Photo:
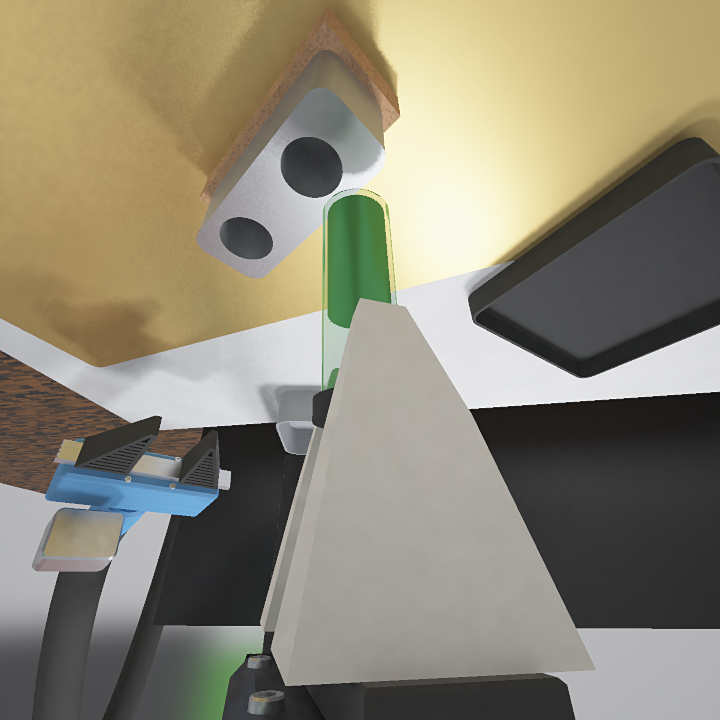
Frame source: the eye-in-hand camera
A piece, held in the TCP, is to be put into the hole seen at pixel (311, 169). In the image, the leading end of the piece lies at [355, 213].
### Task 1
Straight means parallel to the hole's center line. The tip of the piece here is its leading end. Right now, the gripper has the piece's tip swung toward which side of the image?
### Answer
Left
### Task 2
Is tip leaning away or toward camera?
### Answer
toward
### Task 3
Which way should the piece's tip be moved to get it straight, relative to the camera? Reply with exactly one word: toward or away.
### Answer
away
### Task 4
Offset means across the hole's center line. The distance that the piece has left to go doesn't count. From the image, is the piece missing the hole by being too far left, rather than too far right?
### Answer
No
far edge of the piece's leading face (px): [352, 233]
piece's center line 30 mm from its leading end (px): [358, 286]
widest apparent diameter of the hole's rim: 65 px
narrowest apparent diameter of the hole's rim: 58 px
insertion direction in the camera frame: [-0.01, -0.83, 0.56]
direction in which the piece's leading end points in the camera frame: [-0.04, -0.92, 0.39]
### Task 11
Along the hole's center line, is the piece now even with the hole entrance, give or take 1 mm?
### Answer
no
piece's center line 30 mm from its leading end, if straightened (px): [355, 273]
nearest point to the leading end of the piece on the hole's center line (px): [306, 208]
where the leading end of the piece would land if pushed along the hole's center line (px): [356, 174]
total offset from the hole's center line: 17.2 mm
